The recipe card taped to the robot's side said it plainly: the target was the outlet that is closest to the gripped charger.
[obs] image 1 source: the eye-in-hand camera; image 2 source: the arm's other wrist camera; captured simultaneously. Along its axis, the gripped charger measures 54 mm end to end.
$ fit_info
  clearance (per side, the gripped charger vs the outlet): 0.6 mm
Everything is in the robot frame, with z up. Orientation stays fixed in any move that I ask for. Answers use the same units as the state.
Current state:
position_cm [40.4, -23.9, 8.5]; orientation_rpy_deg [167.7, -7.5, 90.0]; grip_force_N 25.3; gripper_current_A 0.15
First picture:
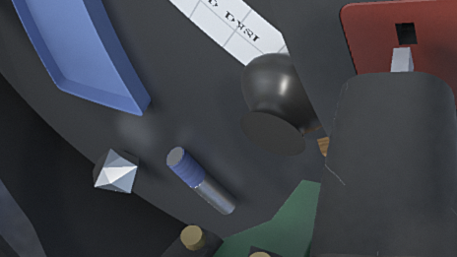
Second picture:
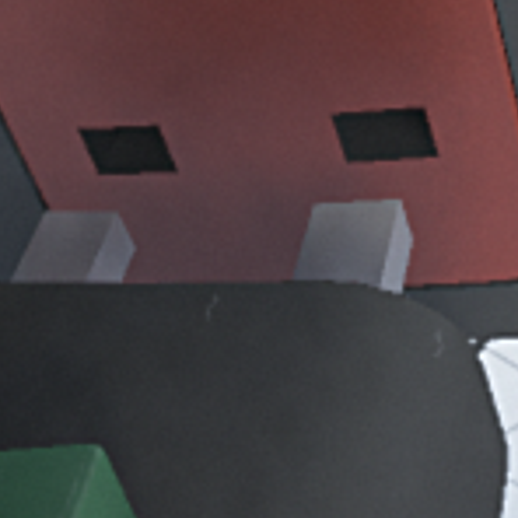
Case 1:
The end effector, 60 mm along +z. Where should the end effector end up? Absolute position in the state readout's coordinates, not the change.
[40.4, -23.9, 14.5]
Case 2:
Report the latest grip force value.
25.3 N
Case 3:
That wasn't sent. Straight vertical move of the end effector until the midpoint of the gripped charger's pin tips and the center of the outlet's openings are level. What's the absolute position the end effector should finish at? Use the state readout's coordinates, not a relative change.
[40.4, -23.9, 7.6]
